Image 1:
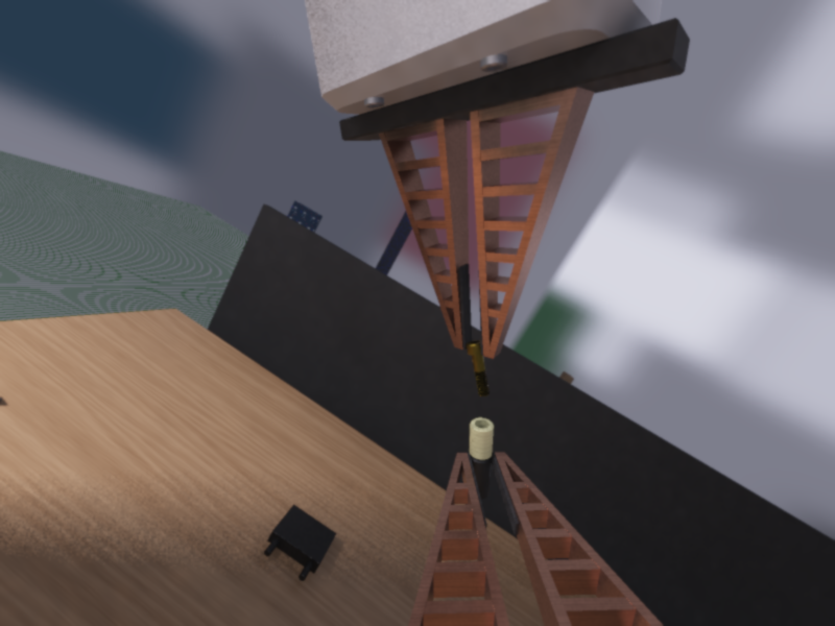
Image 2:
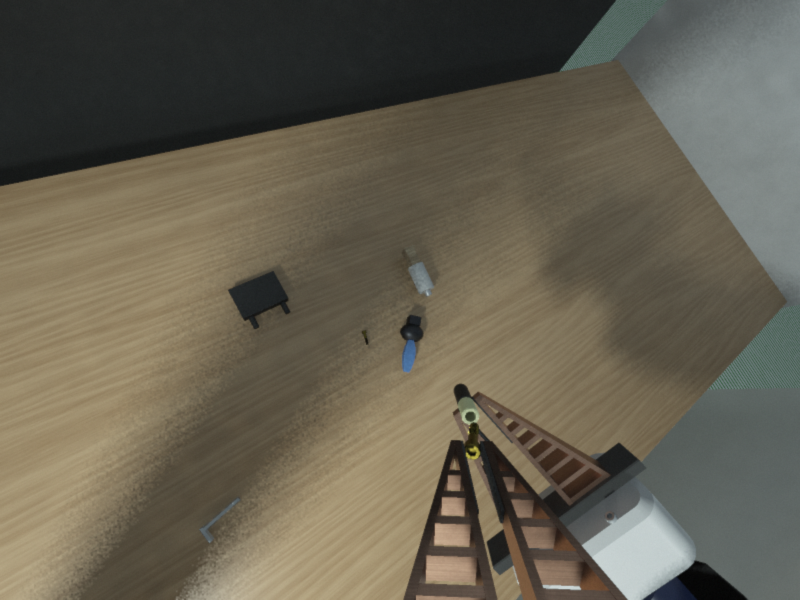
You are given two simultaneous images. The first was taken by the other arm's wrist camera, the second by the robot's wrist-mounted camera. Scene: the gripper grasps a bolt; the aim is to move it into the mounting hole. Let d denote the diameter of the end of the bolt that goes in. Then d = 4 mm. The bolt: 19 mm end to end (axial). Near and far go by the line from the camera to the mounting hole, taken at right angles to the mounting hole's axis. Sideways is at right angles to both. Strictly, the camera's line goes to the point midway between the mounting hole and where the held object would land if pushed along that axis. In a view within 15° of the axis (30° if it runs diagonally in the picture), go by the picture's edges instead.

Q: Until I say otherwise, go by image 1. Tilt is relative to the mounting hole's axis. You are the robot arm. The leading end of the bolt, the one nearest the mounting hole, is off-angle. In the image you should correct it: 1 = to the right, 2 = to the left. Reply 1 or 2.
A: 2
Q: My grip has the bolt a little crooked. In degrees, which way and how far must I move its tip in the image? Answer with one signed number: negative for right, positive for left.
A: 12.1°
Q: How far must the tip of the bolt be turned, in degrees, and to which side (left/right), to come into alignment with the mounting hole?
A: 12.1 degrees, left
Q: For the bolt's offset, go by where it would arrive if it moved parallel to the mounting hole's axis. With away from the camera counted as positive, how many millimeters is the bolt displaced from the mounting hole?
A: 1 mm
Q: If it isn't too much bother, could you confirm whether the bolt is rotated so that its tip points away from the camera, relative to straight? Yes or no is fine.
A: No
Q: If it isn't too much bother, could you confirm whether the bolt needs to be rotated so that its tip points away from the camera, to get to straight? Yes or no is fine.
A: Yes
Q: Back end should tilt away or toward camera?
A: toward
